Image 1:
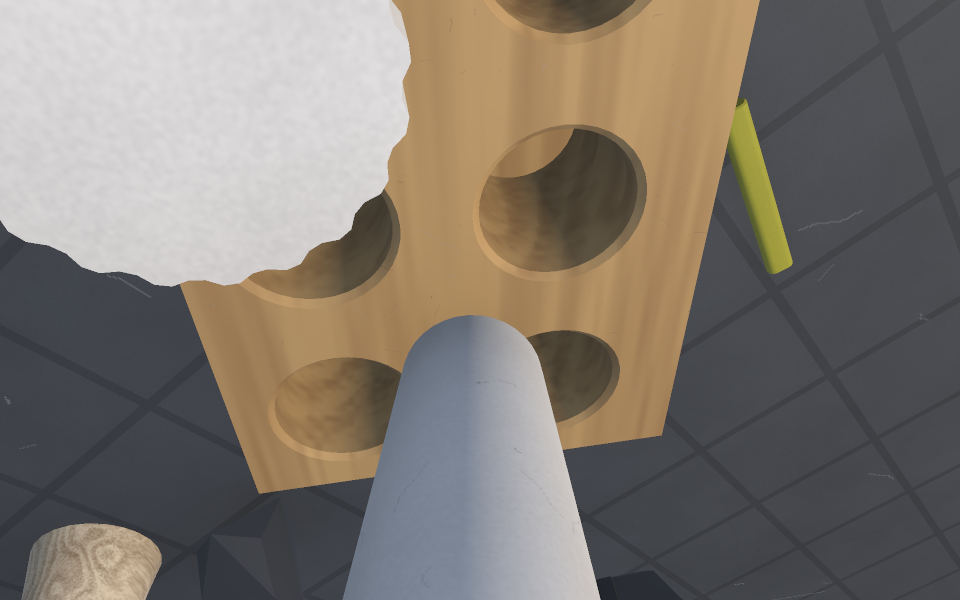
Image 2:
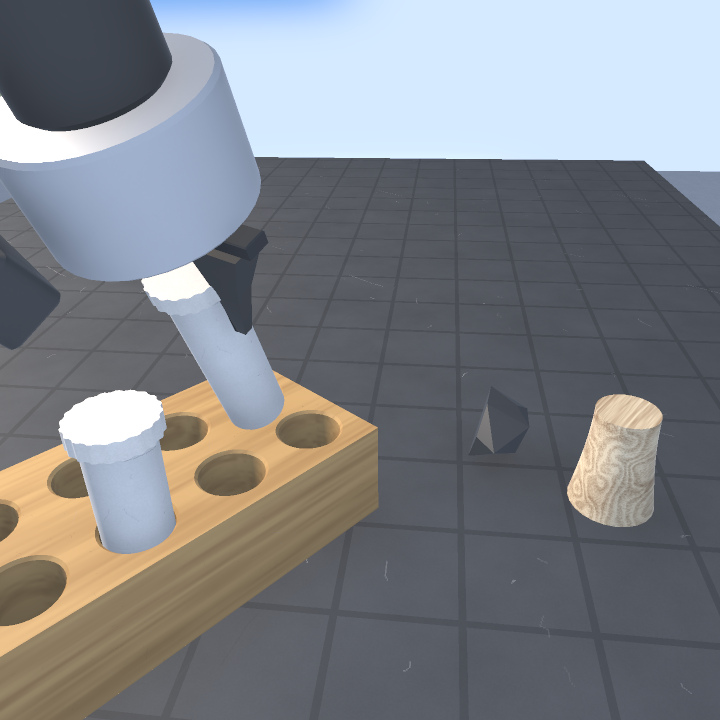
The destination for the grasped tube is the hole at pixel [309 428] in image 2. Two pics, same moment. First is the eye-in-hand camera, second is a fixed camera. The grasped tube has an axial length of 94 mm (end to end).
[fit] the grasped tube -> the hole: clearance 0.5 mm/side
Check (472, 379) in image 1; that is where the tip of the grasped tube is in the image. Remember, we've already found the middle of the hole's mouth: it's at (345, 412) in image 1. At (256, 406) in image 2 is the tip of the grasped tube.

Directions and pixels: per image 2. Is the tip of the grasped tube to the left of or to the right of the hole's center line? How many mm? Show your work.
Tip at (256, 406), hole at (309, 428)
Gap along the axis ≈ 5.2 mm
Pushed straight in, it lands at (257, 415)
Its miss has a component of 50.1 px to the left
Scale that way ≈ 2.04 px/mm
Offset = 50.1 / 2.04 = 24.6 mm
So: left, 24.6 mm

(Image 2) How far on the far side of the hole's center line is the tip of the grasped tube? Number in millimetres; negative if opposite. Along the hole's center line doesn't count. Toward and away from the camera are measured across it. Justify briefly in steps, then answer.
Image 2: tip at (256, 406), hole at (309, 428)
Image 1: tip at (472, 379), hole at (345, 412)
Let g be the gap along the axis, d the offset away from image 2's camera, and s the offset to the right in image 2
s ≈ -24.6 mm
In image 2 it looks 12.7 mm out along the axis: 0.82 g + 0.57 d + 0.03 s = 12.7
In image 1 it looks 25.8 mm across the axis (right is positive): 0.88 d - 0.47 s = 25.8
Solving: g = 5.1 mm, d = 16.2 mm
So: 16.2

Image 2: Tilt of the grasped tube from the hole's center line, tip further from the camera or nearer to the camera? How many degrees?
further, 19°

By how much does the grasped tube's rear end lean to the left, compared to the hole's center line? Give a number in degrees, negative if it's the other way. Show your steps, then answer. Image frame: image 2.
Tip at (256, 406)
50 mm back along its center line: (223, 341)
If it were straight, that would be at (246, 315)
The difference has a component of 24.0 px to the left
At about 2.25 px/mm, that's 24.0 / 2.25 = 10.7 mm
Its rear end leans asin(10.7 / 50) = 12° that way, so its tip points to the right
So: 12
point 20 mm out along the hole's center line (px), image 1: (345, 489)
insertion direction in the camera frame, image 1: [-0.15, -0.60, 0.78]
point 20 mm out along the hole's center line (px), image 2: (306, 393)
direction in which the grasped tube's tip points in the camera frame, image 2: [0.18, 0.63, 0.75]
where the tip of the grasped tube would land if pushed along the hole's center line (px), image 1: (468, 362)

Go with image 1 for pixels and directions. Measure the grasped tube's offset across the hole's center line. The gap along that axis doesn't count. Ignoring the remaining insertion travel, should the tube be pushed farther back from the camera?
Yes.

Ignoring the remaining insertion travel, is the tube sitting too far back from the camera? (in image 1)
No.
